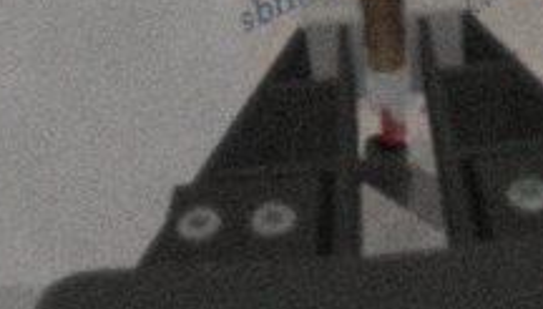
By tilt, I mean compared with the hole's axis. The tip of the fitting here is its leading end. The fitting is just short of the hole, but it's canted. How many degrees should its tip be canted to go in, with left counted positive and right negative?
+10°

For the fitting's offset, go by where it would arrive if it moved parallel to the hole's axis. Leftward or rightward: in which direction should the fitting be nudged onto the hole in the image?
Leftward

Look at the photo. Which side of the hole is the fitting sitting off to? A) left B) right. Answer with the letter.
B

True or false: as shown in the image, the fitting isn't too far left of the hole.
True
